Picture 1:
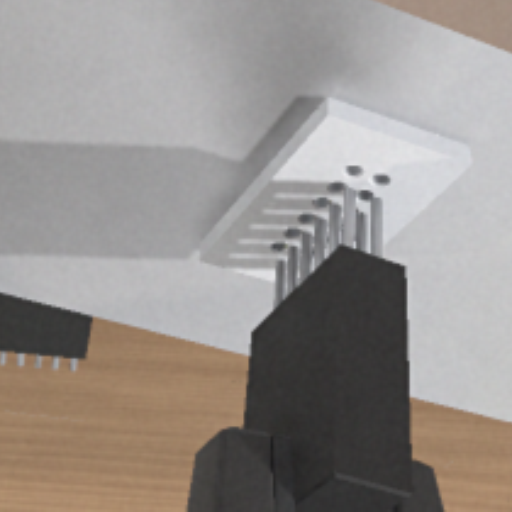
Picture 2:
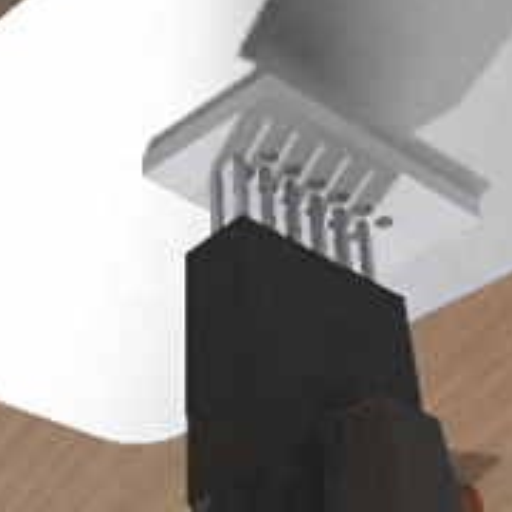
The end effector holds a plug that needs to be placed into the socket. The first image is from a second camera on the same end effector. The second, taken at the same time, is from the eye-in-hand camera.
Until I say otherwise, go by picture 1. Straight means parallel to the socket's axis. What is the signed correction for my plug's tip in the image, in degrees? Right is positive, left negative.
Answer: -4°

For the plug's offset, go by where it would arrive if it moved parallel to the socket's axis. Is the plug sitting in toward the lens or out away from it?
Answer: out

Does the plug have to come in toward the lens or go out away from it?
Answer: in

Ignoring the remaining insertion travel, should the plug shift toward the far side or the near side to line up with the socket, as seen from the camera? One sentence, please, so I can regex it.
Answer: It should shift toward the near side.

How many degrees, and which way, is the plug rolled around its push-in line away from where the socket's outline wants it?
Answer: 2° counterclockwise.
